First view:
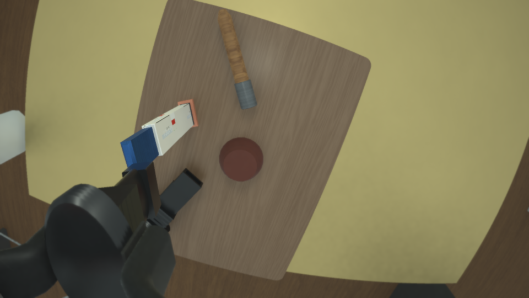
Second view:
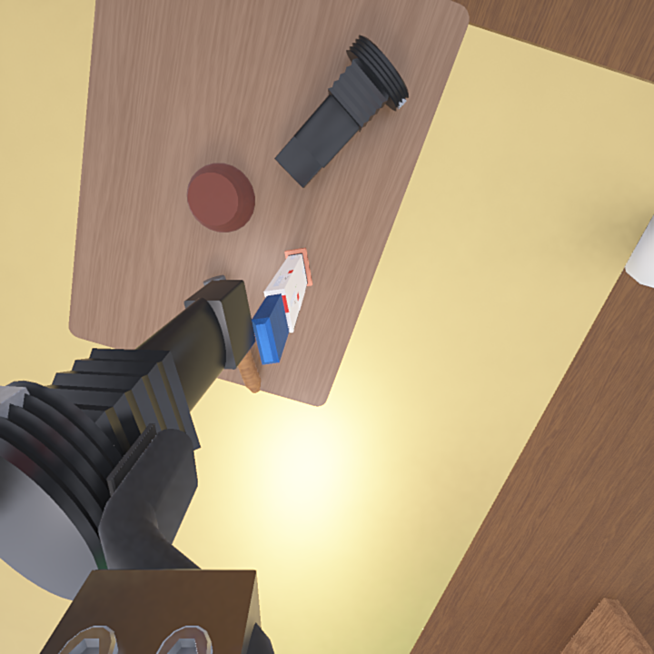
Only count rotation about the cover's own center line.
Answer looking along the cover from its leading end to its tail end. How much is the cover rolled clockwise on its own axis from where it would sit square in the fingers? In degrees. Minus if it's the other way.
+5

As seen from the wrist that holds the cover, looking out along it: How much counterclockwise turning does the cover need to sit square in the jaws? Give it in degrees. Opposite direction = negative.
-5

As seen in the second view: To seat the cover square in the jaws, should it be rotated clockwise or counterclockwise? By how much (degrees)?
clockwise, 5°
